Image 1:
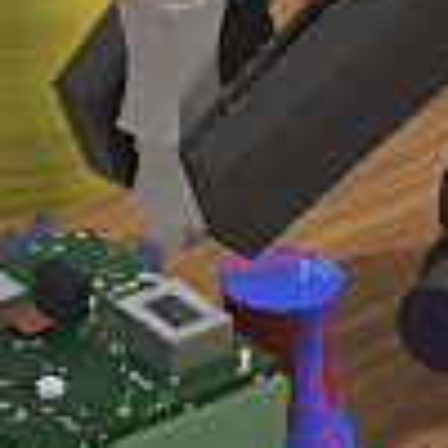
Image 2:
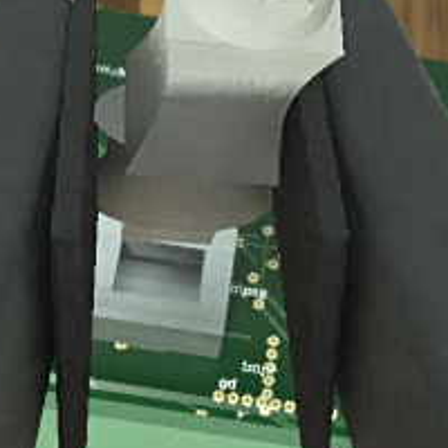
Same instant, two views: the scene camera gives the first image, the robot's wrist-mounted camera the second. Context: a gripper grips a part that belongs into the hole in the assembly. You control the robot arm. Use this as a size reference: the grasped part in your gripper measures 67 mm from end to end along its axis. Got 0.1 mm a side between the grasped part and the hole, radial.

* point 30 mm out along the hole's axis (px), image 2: (176, 135)
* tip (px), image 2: (165, 215)
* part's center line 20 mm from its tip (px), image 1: (174, 128)
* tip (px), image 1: (177, 240)

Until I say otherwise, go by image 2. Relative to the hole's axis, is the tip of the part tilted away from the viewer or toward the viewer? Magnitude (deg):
away, 0.4°
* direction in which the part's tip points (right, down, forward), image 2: [-0.19, 0.51, 0.84]

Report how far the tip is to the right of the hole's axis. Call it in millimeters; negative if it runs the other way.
-0.1

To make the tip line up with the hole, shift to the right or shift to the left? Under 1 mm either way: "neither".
neither
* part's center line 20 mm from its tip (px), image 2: (200, 122)

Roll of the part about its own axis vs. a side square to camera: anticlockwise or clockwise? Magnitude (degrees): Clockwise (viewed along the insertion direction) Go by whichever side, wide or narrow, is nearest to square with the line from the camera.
anticlockwise, 18.5°
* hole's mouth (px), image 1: (174, 310)

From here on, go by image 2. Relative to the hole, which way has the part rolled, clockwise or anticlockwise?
anticlockwise

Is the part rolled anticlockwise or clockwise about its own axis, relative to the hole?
anticlockwise
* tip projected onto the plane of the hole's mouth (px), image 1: (174, 310)
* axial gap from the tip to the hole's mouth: 13.5 mm
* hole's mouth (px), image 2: (159, 270)
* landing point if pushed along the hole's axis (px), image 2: (158, 270)

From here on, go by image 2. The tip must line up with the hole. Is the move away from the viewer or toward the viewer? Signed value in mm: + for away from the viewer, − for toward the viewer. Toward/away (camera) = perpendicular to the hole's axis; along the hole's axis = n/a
0.1
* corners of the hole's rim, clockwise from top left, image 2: (121, 236), (205, 249), (197, 304), (112, 290)

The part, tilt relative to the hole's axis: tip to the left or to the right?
left

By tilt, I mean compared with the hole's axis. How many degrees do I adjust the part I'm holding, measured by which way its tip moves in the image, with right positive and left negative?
6.4°
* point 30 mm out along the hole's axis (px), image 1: (181, 152)
